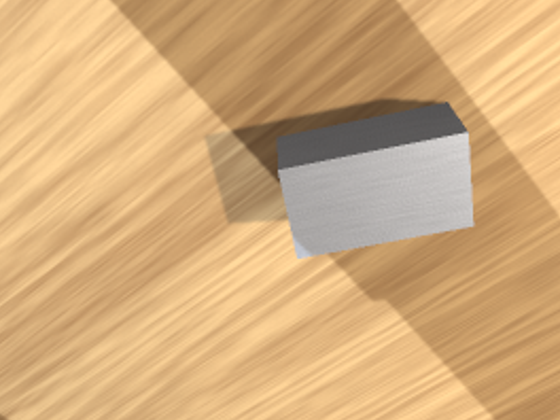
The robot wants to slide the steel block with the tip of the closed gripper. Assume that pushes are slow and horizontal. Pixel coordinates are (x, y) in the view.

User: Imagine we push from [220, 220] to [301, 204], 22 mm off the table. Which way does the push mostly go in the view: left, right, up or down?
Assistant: right

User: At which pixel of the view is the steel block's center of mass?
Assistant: [372, 180]

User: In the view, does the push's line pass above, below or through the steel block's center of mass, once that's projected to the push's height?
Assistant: Through it

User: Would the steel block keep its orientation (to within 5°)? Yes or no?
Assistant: Yes
